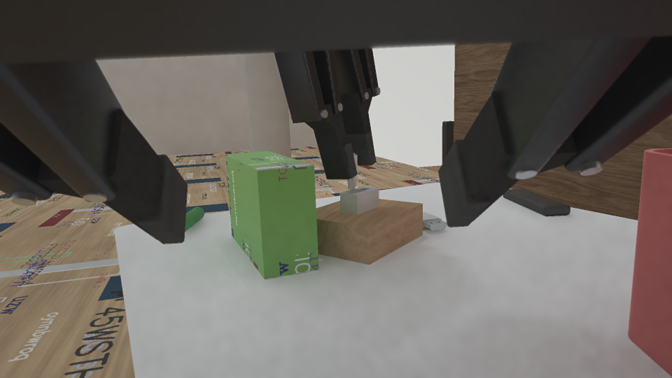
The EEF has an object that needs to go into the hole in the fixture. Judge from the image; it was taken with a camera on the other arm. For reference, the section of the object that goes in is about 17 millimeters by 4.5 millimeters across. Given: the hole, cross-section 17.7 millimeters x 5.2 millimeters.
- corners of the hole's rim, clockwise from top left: x=348, y=192, x=363, y=187, x=370, y=188, x=355, y=193
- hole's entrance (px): x=359, y=190
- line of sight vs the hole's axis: 79.3°
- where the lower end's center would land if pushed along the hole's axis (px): x=352, y=189
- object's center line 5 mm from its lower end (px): x=352, y=179

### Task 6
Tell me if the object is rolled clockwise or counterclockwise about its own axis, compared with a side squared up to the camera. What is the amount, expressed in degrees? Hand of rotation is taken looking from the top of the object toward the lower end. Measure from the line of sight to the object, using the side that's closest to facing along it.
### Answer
3.8° clockwise
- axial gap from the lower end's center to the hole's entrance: 1.6 mm

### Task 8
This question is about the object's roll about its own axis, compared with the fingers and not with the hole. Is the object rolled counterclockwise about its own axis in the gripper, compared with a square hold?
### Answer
yes

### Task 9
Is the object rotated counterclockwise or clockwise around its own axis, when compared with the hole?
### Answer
counterclockwise

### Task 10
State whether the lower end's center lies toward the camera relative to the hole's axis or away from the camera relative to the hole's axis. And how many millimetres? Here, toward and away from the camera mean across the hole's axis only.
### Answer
Unclear from this view: somewhere between 4.0 mm toward and 10.0 mm away. A closer look or another angle would help.
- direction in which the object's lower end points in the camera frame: [0.04, 0.98, 0.18]
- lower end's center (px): x=352, y=187
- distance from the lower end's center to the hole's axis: 6.6 mm
